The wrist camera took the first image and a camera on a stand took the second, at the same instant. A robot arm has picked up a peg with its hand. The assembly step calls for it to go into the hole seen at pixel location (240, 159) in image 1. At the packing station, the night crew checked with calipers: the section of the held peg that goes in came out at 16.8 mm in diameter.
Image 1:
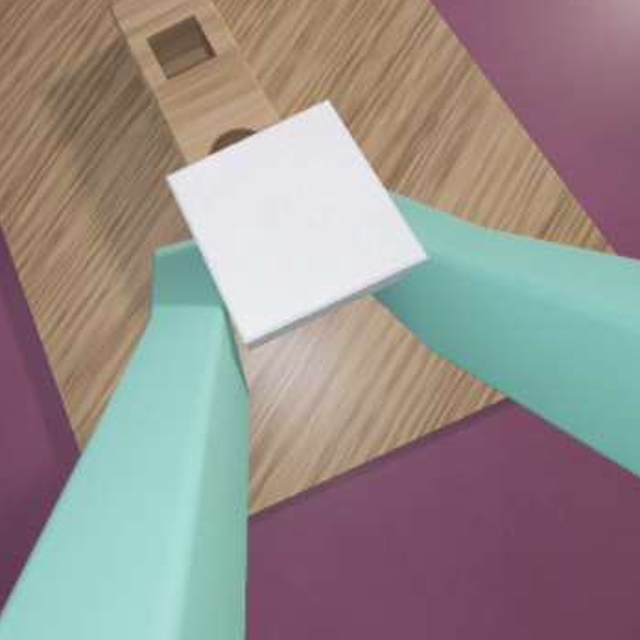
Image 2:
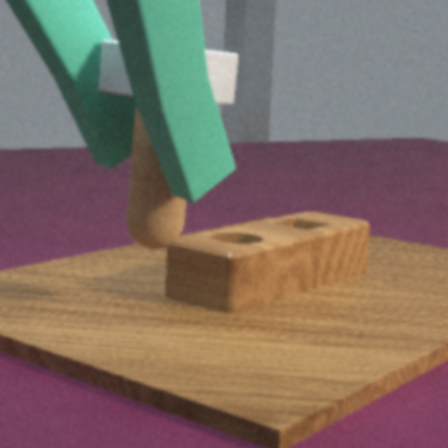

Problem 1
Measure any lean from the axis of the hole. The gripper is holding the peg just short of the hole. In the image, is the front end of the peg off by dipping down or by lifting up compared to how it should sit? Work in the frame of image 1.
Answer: down

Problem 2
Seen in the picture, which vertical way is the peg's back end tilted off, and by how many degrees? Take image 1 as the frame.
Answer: Up, 3.3°

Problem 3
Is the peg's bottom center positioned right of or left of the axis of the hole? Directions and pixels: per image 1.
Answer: Right

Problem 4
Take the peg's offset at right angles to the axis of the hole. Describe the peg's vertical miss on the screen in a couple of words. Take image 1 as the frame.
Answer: Too far down
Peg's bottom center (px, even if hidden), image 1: (284, 285)
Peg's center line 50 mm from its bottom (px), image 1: (287, 228)
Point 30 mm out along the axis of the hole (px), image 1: (229, 111)
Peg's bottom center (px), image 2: (152, 248)
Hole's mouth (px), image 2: (236, 238)
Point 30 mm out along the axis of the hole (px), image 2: (241, 143)
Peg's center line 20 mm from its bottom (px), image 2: (159, 180)
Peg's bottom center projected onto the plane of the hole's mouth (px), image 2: (152, 250)
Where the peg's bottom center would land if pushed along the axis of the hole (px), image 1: (284, 286)
